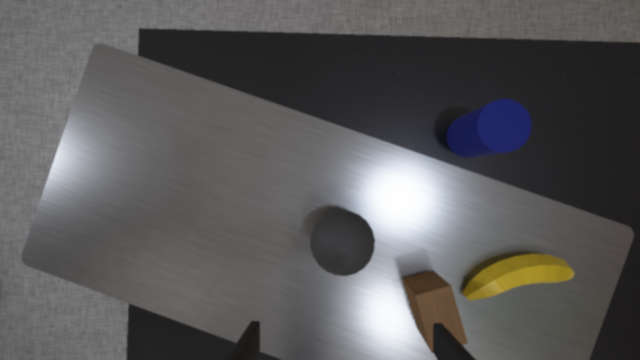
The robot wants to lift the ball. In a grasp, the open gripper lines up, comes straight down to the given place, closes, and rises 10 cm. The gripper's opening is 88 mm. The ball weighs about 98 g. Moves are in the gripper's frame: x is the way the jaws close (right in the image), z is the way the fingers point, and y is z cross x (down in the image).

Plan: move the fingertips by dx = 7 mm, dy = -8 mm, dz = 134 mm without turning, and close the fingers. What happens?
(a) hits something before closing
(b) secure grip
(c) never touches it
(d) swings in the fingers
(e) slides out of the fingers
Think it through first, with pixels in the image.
Open fingertips: (299, 253) and (389, 254)
Their height above the table: 57 mm
Way in: clear.
The fingers overlap it by 11 mm from their tips.
They meet a corner or a slope.
That's too steep for friction to hold.
Answer: e

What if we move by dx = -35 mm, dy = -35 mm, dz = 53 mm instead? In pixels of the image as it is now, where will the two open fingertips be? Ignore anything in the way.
(227, 243) and (353, 244)

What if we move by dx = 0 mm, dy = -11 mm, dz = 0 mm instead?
(259, 315) and (433, 317)
